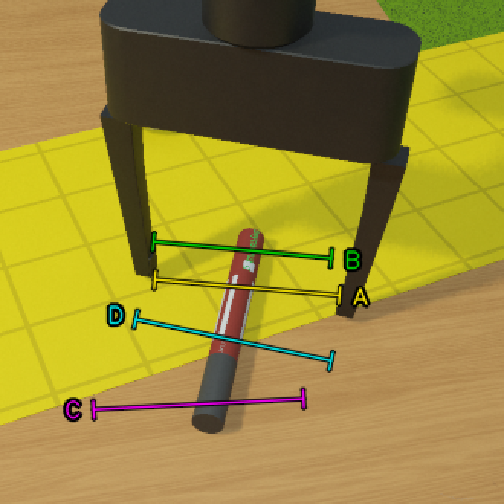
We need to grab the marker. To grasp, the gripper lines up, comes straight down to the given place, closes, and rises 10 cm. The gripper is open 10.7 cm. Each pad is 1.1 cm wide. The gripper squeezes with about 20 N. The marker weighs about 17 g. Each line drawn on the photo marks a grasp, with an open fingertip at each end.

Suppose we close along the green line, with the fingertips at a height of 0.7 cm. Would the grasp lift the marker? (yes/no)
yes
